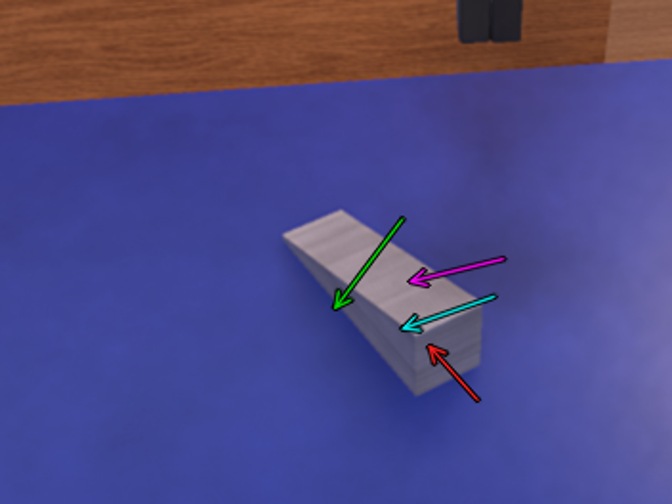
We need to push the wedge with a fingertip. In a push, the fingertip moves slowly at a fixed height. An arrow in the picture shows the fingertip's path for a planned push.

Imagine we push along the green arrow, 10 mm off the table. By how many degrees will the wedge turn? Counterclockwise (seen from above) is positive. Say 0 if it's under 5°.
54
